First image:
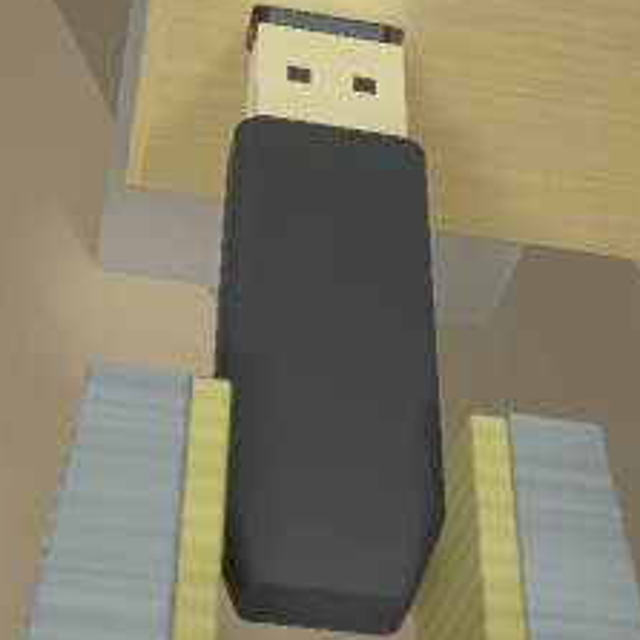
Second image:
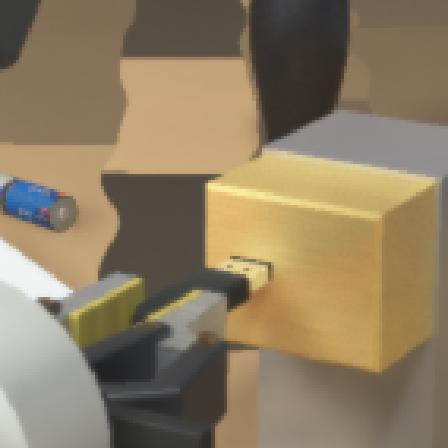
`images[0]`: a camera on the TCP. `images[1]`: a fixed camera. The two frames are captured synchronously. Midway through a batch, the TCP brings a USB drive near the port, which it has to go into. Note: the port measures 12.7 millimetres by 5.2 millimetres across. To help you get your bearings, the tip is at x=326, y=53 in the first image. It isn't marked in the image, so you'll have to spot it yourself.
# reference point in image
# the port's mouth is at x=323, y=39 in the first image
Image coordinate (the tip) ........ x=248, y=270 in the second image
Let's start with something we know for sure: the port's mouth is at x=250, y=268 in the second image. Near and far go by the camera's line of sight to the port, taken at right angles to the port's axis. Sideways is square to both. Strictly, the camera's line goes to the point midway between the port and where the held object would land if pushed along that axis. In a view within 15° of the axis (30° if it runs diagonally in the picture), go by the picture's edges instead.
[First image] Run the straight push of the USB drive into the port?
Yes. It's lined up and straight, so guide it straight in.
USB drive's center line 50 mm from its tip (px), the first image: x=323, y=602
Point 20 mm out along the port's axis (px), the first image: x=322, y=216
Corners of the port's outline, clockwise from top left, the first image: x=253, y=2, x=406, y=28, x=390, y=74, x=243, y=50
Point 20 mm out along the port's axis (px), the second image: x=213, y=290
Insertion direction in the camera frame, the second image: [0.49, -0.15, 0.86]
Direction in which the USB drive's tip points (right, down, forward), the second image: [0.49, -0.15, 0.86]
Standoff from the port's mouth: 1 mm
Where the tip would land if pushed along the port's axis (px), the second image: x=251, y=268
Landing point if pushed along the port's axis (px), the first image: x=326, y=41

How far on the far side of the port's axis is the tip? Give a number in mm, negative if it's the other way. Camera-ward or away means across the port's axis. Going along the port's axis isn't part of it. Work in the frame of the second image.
0
